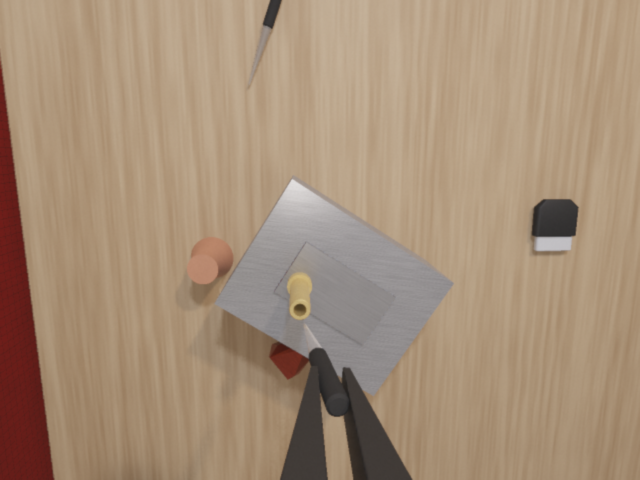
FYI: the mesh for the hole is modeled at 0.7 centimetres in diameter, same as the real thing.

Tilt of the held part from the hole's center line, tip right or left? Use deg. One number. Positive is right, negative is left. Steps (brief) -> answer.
Tip at (304,324)
50 mm back along its center line: (321,364)
If it were straight, that would be at (306,373)
The difference has a component of 14.6 px right
At about 2.62 px/mm, that's 14.6 / 2.62 = 5.6 mm
Its back end leans asin(5.6 / 50) = 6° that way, so its tip points left
Final answer: -6
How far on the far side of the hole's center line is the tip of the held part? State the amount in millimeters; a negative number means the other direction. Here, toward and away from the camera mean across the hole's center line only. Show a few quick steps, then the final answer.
Tip at (304,324), hole at (299,309)
Gap along the axis ≈ 15.1 mm
Pushed straight in, it lands at (304,314)
Its miss has a component of 4.4 px away from the camera
Scale that way ≈ 1.81 px/mm
Offset = 4.4 / 1.81 = 2.4 mm
Final answer: 2.4
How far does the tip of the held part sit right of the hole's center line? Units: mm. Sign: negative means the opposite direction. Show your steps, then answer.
Tip at (304,324), hole at (299,309)
Gap along the axis ≈ 15.1 mm
Pushed straight in, it lands at (304,314)
Its miss has a component of 4.2 px right
Scale that way ≈ 1.91 px/mm
Offset = 4.2 / 1.91 = 2.2 mm
Final answer: 2.2
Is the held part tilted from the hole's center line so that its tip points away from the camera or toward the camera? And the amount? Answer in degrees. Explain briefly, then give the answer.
Tip at (304,324)
50 mm back along its center line: (321,364)
If it were straight, that would be at (306,373)
The difference has a component of 8.0 px toward the camera
At about 2.43 px/mm, that's 8.0 / 2.43 = 3.3 mm
Its back end leans asin(3.3 / 50) = 4° that way, so its tip points away from the camera
Final answer: Away, 4 deg
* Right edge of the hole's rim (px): (306,309)
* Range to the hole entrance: 23.6 cm
